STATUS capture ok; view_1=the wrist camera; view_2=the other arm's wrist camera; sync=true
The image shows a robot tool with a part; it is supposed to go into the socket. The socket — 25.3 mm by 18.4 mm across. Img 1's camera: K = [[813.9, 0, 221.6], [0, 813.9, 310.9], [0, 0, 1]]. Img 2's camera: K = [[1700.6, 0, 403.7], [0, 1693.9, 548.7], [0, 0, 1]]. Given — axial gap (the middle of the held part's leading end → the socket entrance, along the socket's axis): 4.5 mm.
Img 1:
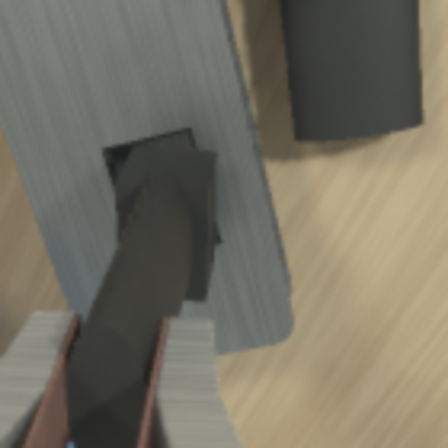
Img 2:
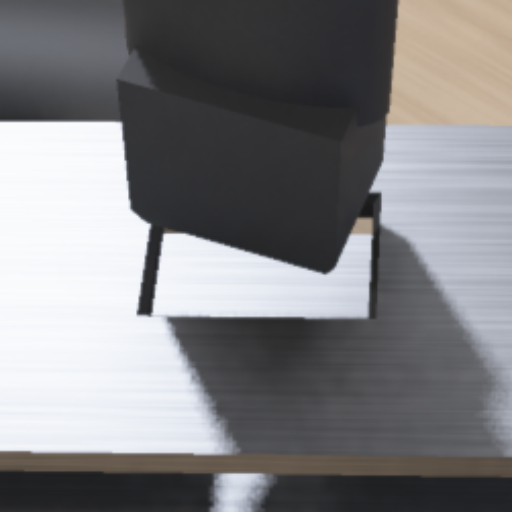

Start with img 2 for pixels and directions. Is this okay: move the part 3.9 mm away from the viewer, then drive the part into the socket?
No. That move goes the wrong way. Tilt the part's rear end 4° to the left and 4° away from the viewer, pivoting on its tip. Turn it 16° anticlockwise, as seen from its rear end. Move the part 3.9 mm toward the viewer. Then slide it straight in.
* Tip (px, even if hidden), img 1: [177, 198]
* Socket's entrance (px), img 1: [162, 197]
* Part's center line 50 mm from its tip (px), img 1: [137, 322]
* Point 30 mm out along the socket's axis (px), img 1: [144, 248]
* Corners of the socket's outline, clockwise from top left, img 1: [106, 152], [187, 132], [216, 240], [139, 256]
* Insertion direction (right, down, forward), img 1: [0.05, -0.45, 0.89]
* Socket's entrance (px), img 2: [262, 252]
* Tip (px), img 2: [258, 200]
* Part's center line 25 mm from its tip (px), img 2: [257, 33]
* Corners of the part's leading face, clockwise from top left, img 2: [195, 130], [369, 179], [325, 274], [145, 222]
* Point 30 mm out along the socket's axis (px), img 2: [238, 45]
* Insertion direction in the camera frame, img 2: [0.01, 0.56, 0.83]
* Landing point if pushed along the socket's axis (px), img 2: [262, 228]
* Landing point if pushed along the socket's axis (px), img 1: [179, 192]
